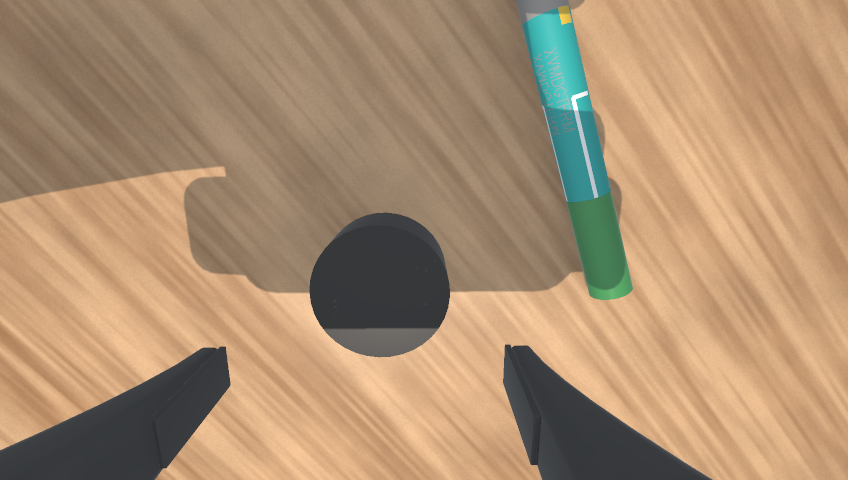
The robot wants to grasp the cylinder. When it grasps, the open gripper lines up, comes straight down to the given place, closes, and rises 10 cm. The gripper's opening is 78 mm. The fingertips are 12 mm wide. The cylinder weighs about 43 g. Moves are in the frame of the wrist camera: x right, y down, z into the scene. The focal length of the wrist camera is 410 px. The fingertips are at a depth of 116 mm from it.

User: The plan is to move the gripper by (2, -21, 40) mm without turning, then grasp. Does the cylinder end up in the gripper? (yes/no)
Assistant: yes
